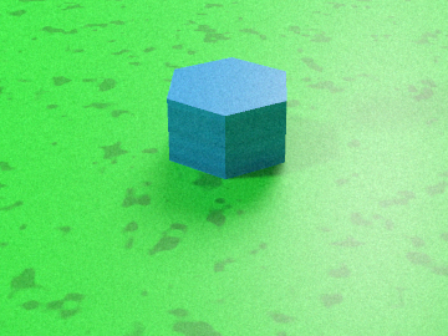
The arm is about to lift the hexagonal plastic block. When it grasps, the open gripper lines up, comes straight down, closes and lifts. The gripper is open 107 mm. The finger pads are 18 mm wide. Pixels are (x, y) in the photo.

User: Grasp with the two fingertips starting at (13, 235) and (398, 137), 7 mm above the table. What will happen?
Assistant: The fingers miss it, and close on air.
